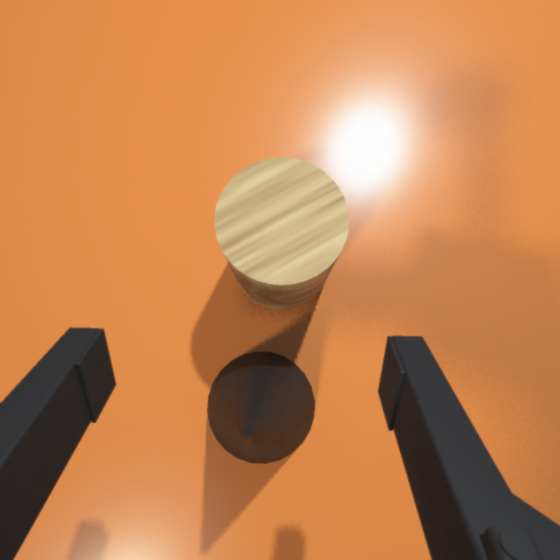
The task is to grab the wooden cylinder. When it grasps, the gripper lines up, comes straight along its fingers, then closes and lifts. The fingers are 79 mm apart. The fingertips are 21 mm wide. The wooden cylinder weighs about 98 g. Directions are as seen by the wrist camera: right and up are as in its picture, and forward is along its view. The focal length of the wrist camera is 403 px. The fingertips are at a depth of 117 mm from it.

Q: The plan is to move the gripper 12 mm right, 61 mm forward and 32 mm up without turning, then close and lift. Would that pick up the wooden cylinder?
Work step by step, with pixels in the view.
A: Open fingertips: (195, 258) and (373, 263)
Their height above the table: 52 mm
Way in: clear.
The fingers overlap it by 22 mm from their tips.
Width at the pads: 53 mm
Once gripped, the pads press on it about 15° from head-on.
Weight: about 98 g
Center of mass: (281, 243)
The pads can hold that.
Answer: Yes
